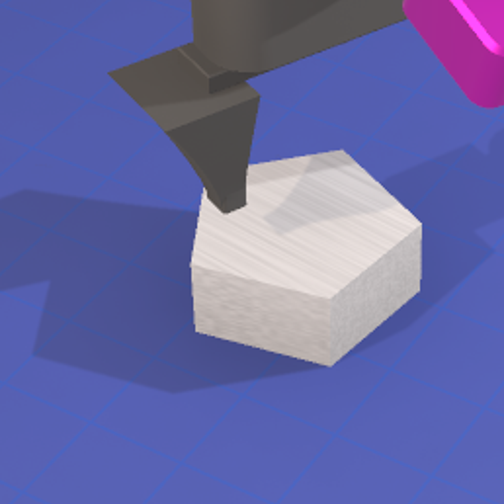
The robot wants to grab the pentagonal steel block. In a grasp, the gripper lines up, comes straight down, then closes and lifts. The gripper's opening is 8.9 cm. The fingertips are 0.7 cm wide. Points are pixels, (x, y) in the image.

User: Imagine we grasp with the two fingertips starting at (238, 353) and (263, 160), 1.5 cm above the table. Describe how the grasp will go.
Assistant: It's held firmly, and lifts cleanly.
